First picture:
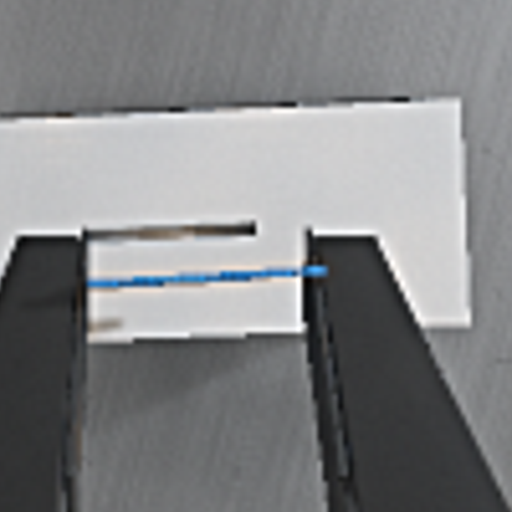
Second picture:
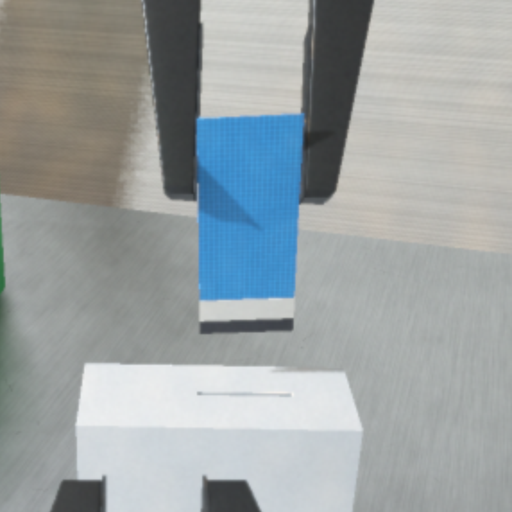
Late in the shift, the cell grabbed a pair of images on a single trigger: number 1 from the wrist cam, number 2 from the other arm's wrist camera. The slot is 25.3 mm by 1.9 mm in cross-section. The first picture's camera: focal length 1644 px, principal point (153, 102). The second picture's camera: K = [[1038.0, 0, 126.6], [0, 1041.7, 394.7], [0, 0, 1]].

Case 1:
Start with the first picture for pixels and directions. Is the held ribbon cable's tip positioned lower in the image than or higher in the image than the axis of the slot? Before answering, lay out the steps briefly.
Tip at (174, 280), slot at (170, 233)
Gap along the axis ≈ 15.9 mm
Pushed straight in, it lands at (173, 269)
Its miss has a component of 35.4 px down in the image
Scale that way ≈ 6.72 px/mm
Offset = 35.4 / 6.72 = 5.3 mm
=> Lower
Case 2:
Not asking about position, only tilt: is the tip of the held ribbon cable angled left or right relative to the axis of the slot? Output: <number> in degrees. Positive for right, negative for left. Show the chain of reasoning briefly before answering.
Tip at (174, 280)
50 mm back along its center line: (201, 277)
If it were straight, that would be at (180, 330)
The difference has a component of 21.1 px right
At about 9.19 px/mm, that's 21.1 / 9.19 = 2.3 mm
Its rear end leans asin(2.3 / 50) = 3° that way, so its tip points left
=> -3
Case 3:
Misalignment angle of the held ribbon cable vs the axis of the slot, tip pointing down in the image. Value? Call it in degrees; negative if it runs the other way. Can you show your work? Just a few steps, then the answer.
Tip at (174, 280)
50 mm back along its center line: (201, 277)
If it were straight, that would be at (180, 330)
The difference has a component of 52.3 px up in the image
At about 9.19 px/mm, that's 52.3 / 9.19 = 5.7 mm
Its rear end leans asin(5.7 / 50) = 7° that way, so its tip points down in the image
=> 7
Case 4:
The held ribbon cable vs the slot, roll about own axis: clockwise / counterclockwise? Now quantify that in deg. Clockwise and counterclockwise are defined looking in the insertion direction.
Counterclockwise, 1°
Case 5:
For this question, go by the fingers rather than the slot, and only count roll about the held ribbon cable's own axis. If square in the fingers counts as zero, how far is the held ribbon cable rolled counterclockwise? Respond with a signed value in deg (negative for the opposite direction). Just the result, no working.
3
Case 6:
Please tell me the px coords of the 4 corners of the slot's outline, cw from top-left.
(85, 231), (254, 223), (255, 236), (85, 243)
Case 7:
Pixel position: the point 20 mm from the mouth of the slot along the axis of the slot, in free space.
(171, 245)
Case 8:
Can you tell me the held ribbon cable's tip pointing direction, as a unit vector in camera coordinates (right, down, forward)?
[-0.05, 0.11, 0.99]
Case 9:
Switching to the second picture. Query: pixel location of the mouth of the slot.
(245, 393)
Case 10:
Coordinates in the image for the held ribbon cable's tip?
(246, 331)
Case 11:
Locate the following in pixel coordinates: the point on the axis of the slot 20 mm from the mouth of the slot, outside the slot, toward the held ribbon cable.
(249, 326)
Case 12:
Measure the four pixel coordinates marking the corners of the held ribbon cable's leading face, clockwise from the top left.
(199, 331), (292, 328), (293, 330), (199, 334)
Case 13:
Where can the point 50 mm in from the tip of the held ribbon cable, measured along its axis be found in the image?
(249, 152)
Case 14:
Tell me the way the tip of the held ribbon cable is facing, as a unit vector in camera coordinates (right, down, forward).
[0.05, 0.81, 0.59]
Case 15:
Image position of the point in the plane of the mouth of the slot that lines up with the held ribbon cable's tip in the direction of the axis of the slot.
(242, 383)
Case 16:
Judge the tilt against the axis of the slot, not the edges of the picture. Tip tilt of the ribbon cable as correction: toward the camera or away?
As correction, the tip should be tilted 7° toward the camera.
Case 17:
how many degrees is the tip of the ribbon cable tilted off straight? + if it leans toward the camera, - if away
-7°
